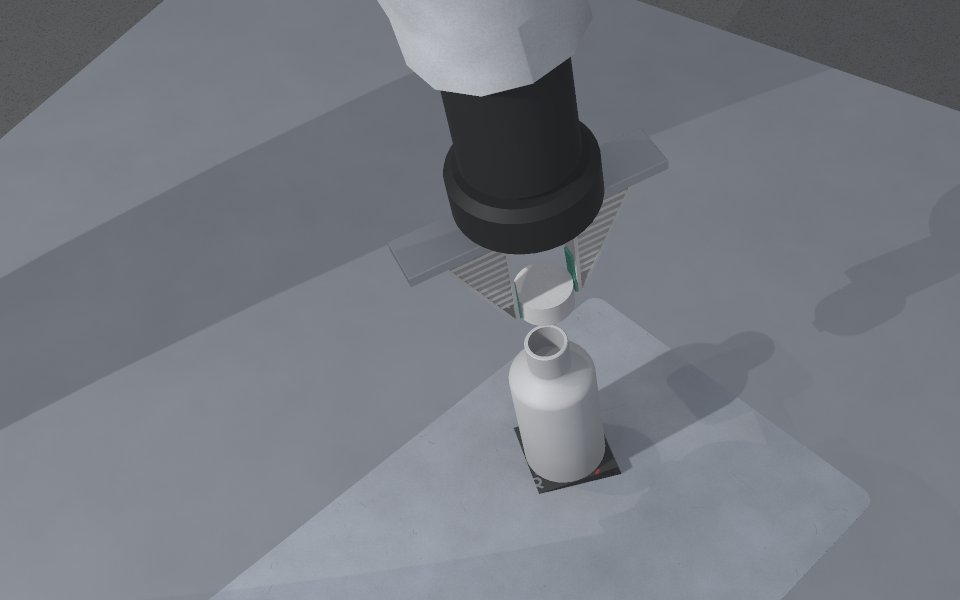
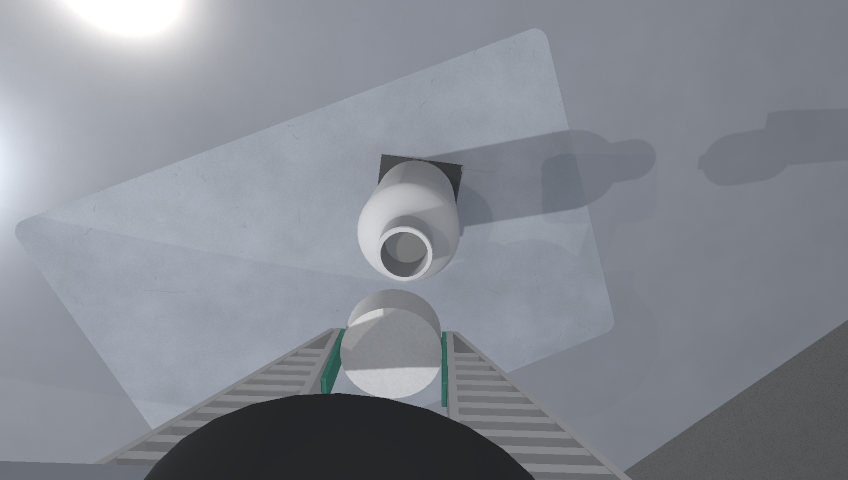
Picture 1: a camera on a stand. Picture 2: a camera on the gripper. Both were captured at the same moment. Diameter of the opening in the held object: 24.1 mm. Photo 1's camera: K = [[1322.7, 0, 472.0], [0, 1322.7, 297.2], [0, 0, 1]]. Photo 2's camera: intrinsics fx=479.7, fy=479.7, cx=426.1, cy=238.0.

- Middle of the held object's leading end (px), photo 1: (545, 302)
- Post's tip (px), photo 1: (546, 341)
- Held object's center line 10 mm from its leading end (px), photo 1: (543, 289)
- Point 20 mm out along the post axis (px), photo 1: (541, 318)
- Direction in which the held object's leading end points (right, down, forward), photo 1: [0.12, 0.61, 0.78]
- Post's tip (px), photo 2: (404, 254)
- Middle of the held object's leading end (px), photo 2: (394, 331)
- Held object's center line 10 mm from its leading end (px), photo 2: (391, 348)
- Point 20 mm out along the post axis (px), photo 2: (400, 273)
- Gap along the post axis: 44.1 mm
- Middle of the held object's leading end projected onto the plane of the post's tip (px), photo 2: (403, 278)
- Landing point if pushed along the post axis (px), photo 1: (554, 355)
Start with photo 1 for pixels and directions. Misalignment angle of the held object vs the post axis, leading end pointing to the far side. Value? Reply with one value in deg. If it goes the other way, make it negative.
0
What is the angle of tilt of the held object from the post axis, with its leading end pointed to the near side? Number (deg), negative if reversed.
0
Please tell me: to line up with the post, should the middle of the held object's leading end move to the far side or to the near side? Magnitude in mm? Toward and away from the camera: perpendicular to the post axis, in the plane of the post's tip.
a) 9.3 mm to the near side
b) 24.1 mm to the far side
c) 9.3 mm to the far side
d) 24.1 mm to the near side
c
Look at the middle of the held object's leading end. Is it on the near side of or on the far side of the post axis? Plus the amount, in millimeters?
9.3 mm to the near side
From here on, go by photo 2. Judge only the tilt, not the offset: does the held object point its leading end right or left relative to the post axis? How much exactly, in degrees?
1 deg left
